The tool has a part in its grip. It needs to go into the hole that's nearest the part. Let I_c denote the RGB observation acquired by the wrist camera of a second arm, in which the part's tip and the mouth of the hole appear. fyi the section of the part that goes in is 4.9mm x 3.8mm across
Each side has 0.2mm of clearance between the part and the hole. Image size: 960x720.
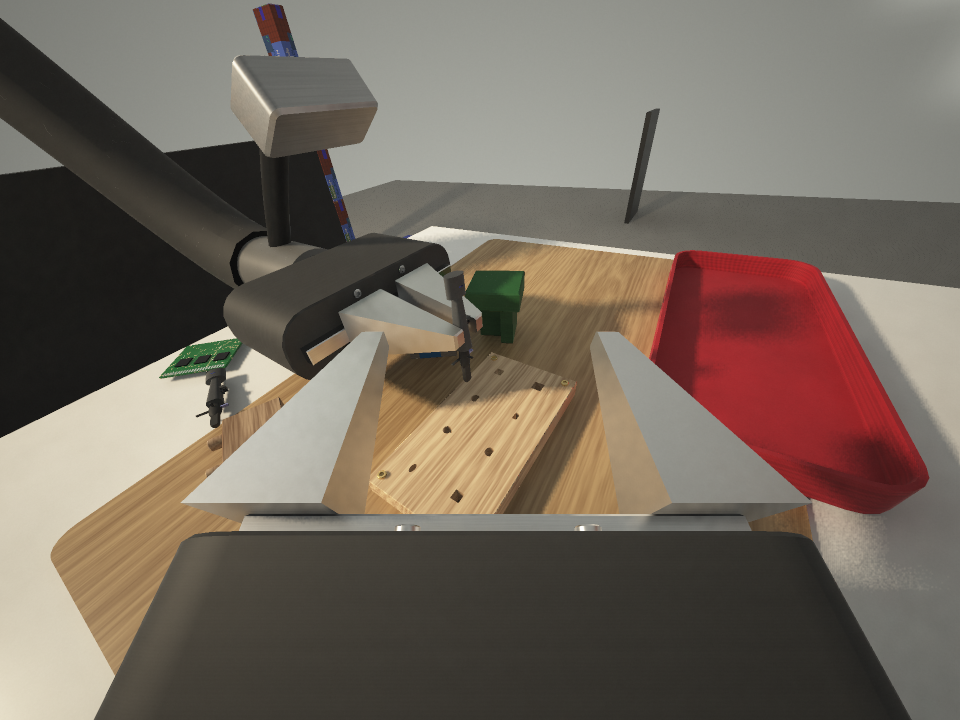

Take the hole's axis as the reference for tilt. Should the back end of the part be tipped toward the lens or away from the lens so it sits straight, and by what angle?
Toward the lens, 6°

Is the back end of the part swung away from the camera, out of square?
Yes

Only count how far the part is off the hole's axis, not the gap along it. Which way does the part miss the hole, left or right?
left

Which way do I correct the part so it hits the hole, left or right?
right

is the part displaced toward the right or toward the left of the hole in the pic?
toward the left

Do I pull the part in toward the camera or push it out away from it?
Pull it in toward the camera, 3.3 mm.
